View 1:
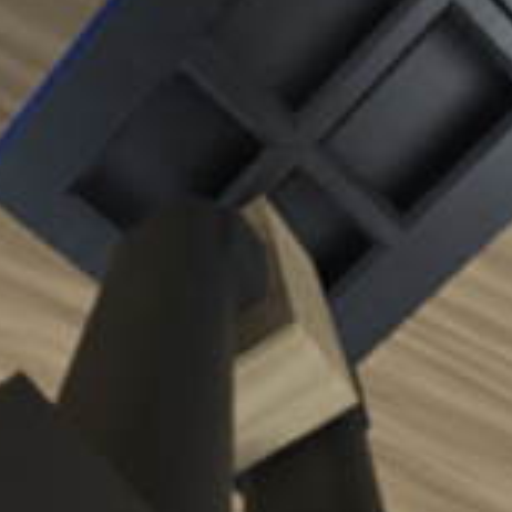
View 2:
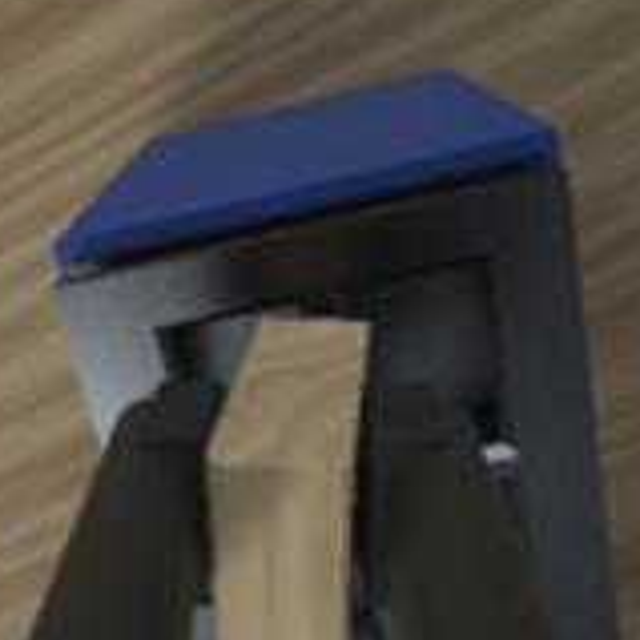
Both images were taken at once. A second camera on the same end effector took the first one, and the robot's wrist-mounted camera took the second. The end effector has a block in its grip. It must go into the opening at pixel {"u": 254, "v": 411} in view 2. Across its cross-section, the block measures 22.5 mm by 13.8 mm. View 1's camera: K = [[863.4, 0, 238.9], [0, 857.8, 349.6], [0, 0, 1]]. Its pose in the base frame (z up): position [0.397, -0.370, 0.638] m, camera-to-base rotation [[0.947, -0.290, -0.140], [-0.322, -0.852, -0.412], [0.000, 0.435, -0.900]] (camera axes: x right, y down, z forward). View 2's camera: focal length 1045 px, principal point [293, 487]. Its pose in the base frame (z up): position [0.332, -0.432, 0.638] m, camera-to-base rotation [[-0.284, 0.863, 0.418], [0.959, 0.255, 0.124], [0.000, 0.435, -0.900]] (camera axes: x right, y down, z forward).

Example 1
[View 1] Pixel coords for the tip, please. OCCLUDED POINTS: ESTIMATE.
[229, 265]

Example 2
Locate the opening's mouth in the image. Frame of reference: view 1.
[282, 269]

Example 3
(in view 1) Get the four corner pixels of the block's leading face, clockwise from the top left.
[155, 272], [260, 200], [302, 257], [199, 325]

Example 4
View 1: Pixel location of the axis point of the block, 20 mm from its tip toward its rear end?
[237, 322]

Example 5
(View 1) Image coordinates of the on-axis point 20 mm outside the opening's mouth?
[288, 315]

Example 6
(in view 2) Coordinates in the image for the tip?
[314, 398]

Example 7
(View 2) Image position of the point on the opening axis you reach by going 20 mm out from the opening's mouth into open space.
[249, 469]

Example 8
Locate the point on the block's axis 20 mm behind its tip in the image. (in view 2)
[301, 461]

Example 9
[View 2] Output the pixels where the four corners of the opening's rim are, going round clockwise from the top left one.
[166, 336], [297, 307], [337, 482], [215, 507]

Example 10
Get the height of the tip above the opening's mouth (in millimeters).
8.3

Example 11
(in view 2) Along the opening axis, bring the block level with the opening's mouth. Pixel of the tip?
[313, 377]

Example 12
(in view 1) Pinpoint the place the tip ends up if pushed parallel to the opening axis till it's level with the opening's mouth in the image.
[229, 248]

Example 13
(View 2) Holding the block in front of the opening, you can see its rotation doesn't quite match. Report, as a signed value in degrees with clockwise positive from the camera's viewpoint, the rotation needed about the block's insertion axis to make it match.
-13 degrees

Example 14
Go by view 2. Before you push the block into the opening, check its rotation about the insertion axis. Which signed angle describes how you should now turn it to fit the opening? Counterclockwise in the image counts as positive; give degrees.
+13°

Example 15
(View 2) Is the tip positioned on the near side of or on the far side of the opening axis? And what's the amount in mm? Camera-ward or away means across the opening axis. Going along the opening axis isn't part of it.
5.4 mm to the near side

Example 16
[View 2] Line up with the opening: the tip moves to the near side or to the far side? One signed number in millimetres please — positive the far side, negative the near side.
+5.4

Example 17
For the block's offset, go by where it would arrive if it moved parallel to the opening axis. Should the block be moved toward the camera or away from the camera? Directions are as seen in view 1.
away from the camera

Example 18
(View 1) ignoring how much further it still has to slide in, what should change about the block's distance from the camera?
make it farther
